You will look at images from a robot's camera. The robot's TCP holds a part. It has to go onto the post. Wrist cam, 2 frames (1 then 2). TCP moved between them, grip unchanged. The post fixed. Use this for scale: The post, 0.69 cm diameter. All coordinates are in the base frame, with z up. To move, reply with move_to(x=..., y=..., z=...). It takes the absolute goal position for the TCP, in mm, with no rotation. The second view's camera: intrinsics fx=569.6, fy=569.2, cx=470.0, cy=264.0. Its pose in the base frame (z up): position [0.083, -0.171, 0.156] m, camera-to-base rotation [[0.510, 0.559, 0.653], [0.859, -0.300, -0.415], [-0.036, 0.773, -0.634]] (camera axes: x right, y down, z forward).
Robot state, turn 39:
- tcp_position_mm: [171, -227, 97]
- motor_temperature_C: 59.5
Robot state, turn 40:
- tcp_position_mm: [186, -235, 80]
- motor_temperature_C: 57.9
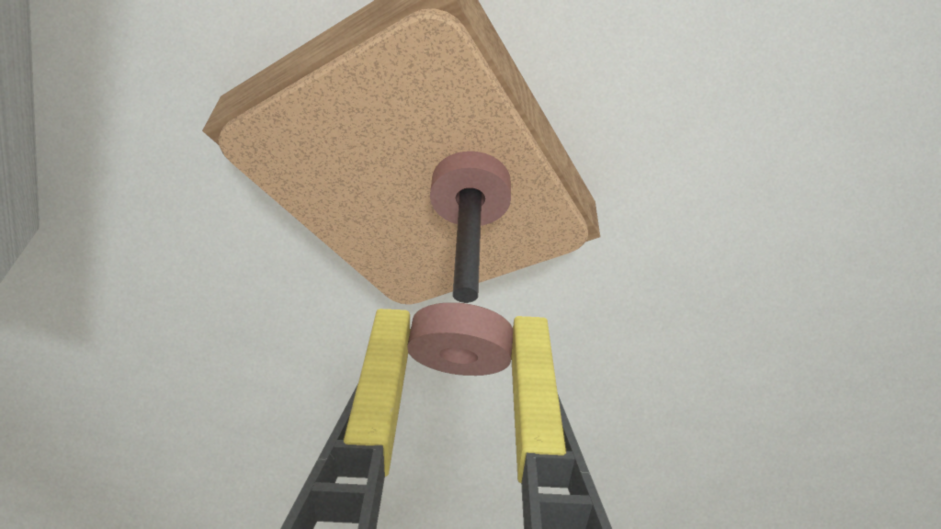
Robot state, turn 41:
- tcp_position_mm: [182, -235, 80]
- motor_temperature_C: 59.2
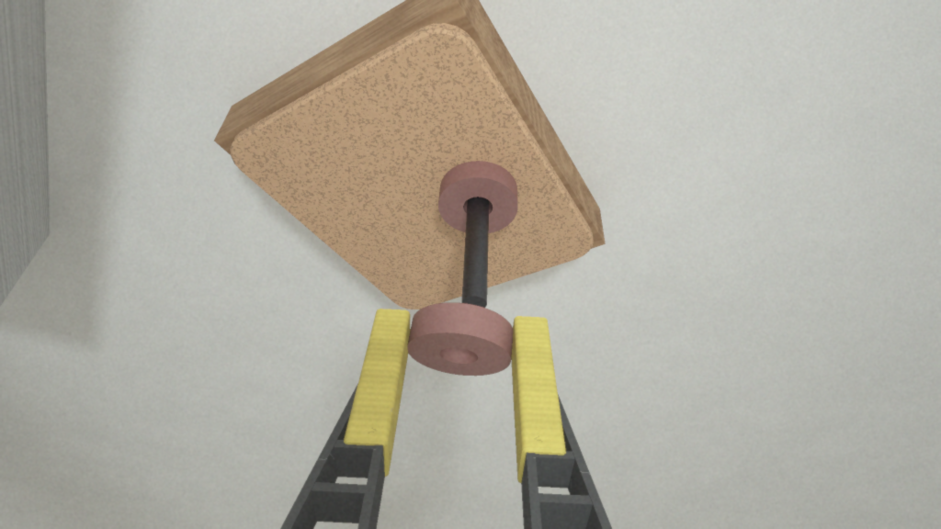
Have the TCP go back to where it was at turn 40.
move_to(x=186, y=-235, z=80)
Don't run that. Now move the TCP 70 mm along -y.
move_to(x=182, y=-305, z=80)
